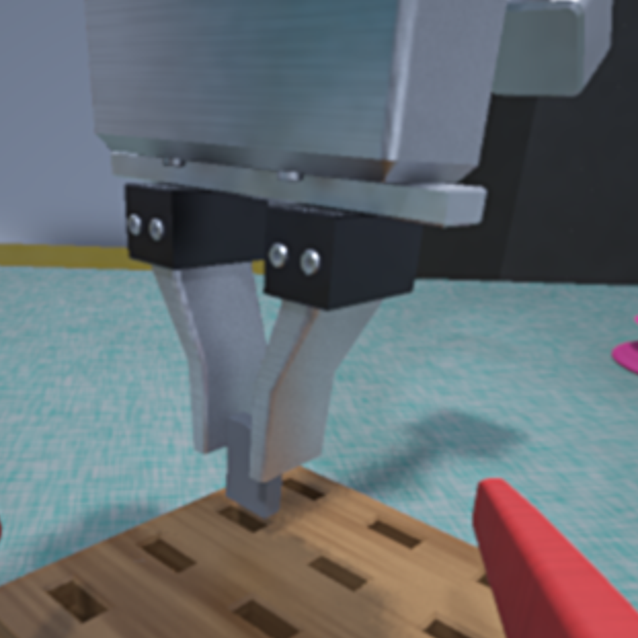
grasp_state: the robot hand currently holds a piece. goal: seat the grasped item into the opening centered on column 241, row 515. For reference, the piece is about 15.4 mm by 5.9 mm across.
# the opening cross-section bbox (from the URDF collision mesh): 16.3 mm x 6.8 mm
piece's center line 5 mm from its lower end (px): (252, 488)
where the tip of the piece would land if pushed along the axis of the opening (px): (250, 535)
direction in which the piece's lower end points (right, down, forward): [-0.10, 0.86, 0.51]
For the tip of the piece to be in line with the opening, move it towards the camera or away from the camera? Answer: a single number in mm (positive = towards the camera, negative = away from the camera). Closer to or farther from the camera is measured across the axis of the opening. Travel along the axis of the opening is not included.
-10.4
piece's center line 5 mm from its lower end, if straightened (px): (252, 487)
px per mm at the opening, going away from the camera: 1.7
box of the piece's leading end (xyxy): [225, 488, 279, 519]
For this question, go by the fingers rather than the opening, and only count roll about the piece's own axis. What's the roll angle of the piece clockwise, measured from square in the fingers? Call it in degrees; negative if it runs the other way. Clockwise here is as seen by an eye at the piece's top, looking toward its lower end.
0
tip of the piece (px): (252, 503)
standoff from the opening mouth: 10.6 mm
